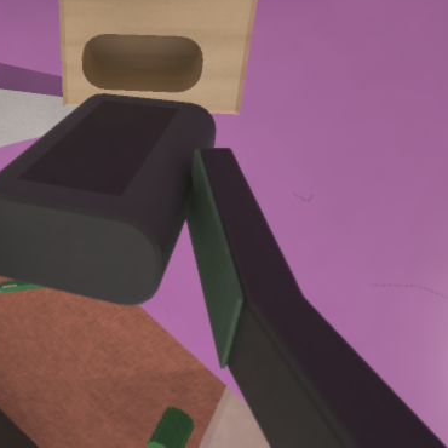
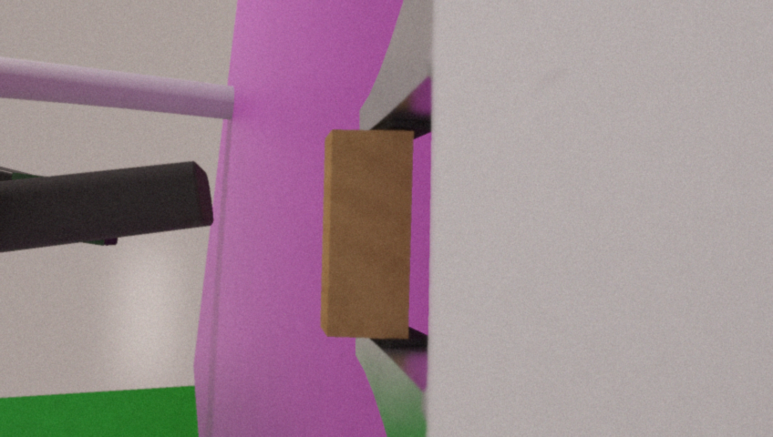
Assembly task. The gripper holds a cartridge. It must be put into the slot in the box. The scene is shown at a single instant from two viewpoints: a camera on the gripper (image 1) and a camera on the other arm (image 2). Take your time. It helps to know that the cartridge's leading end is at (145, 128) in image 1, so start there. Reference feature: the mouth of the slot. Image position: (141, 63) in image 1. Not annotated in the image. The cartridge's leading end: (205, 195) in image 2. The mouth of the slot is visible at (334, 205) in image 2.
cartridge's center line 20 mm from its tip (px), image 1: (115, 168)
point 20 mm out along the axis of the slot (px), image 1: (137, 101)
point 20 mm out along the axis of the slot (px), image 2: (241, 203)
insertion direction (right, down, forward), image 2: [1.00, 0.03, -0.02]
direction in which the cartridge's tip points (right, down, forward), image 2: [0.97, -0.13, 0.20]
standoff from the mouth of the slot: 28 mm
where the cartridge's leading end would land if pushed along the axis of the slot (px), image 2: (335, 198)
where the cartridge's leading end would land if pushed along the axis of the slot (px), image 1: (150, 70)
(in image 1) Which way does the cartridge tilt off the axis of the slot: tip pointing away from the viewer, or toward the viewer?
away
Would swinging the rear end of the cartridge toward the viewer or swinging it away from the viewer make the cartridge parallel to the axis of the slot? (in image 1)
away
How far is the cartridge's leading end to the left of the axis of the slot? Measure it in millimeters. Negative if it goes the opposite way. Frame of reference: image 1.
-2
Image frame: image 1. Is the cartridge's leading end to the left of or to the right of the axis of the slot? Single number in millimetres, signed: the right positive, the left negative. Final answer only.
2
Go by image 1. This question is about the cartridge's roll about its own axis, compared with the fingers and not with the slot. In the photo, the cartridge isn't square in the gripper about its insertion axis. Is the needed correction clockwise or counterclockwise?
Counterclockwise
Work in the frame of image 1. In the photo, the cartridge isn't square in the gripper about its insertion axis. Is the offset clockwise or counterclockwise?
Clockwise
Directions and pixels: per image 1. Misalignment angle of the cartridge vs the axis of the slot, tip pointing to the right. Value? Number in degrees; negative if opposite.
13
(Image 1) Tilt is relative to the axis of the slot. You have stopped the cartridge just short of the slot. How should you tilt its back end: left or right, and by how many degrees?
Right, 13°
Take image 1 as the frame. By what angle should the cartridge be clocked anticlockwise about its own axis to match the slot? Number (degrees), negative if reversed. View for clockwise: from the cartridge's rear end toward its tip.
-1
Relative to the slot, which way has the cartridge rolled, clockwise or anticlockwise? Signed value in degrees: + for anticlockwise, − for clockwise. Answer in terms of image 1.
1
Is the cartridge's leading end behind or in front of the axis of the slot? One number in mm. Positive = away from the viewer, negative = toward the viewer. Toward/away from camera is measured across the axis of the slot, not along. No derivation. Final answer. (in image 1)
2
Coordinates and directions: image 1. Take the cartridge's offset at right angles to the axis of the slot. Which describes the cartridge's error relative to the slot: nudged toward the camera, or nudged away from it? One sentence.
It's nudged away from the camera.
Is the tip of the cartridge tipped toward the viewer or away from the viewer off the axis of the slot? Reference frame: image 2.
away
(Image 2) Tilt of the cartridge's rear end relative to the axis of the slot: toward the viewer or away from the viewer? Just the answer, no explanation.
toward
